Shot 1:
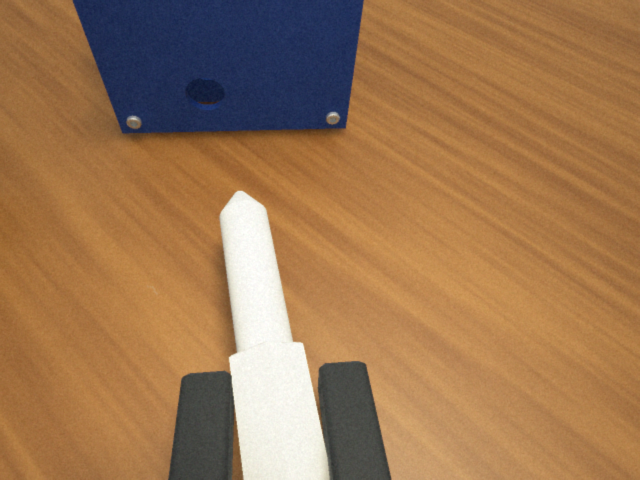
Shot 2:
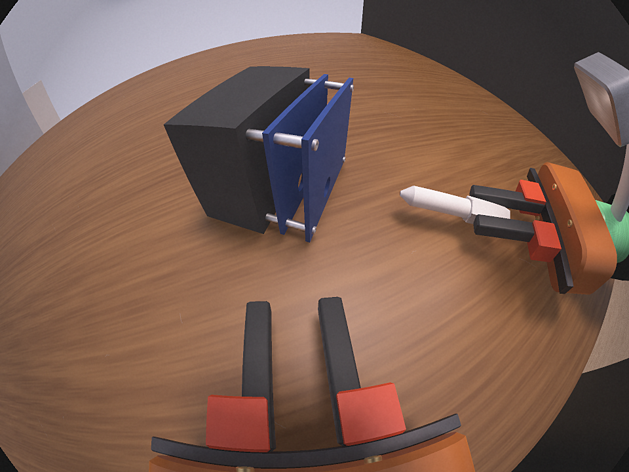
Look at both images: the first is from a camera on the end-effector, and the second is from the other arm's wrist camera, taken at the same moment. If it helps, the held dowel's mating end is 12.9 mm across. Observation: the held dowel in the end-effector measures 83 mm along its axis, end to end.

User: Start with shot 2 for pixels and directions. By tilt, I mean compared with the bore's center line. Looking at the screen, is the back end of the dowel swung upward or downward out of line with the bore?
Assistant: upward

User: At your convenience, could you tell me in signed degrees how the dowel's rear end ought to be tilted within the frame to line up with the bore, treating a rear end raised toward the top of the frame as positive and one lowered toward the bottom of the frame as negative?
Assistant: -5.0°

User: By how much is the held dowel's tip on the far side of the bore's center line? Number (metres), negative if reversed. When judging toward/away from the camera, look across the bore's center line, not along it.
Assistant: 0.0078

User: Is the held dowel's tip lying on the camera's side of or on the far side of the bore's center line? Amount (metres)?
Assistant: 0.0078 m to the far side

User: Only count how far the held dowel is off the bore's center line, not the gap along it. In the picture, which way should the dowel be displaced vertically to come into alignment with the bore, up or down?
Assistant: Down

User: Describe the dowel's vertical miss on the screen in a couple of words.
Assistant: Too far up

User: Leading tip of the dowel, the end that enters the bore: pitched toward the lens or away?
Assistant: Toward the lens
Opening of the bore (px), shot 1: (205, 94)
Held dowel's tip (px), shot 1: (239, 194)
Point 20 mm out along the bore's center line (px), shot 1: (203, 136)
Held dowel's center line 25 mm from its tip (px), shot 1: (252, 269)
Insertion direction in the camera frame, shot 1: [-0.10, -0.82, 0.57]
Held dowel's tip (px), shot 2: (400, 193)
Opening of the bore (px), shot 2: (327, 186)
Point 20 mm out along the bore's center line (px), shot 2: (359, 195)
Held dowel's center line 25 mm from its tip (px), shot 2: (436, 201)
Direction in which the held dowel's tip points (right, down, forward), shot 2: [-0.98, -0.18, 0.11]
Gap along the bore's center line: 0.0444 m
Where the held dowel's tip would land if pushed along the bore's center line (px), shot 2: (332, 174)
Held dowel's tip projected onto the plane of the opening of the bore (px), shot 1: (239, 92)
